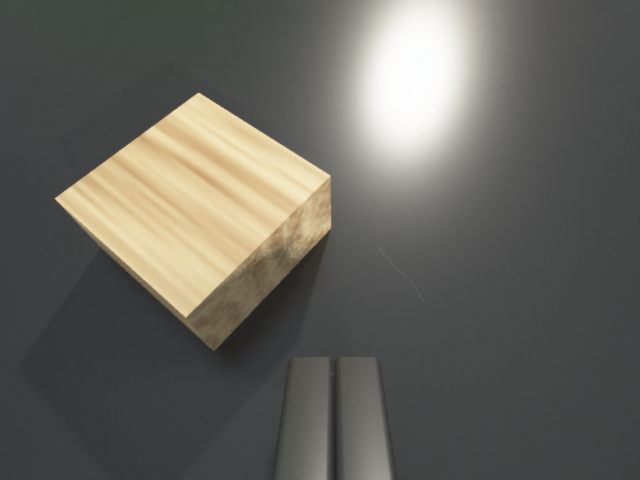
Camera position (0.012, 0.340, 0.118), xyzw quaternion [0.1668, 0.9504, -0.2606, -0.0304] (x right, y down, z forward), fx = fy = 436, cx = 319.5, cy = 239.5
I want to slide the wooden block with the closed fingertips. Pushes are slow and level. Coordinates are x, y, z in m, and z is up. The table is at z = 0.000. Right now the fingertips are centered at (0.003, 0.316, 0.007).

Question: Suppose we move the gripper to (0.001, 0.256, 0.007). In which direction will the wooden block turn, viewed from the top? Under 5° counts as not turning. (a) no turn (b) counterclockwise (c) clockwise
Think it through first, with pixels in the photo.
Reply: The push goes from (334, 376) to (273, 190).
In the photo, it goes mostly up.
The center of mass is at (205, 214). Projected to the push's height, it's at (210, 225).
The push's line passes right of the center of mass.
Pushing up, right of the center of mass, turns it counterclockwise.
Answer: b

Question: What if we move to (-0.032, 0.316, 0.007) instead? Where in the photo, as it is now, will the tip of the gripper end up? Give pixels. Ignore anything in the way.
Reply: (460, 330)
